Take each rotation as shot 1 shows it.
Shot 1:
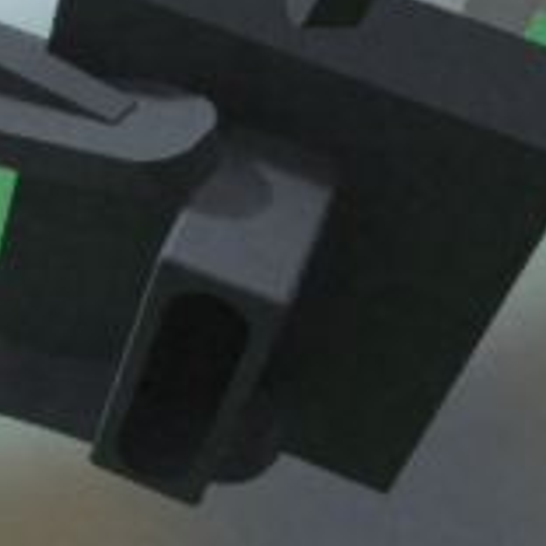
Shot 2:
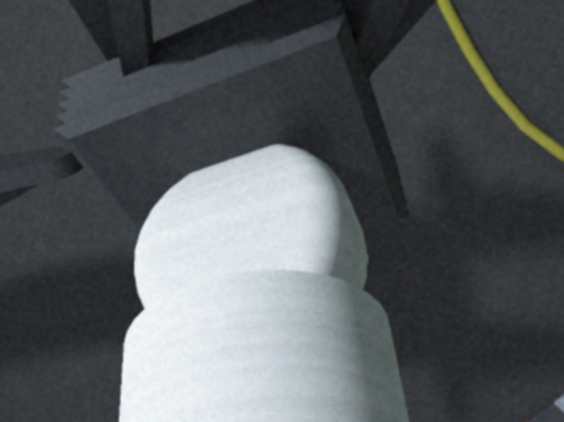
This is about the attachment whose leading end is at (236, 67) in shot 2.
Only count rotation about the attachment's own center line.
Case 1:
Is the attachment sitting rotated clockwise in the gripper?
yes
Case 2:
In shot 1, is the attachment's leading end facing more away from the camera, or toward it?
toward
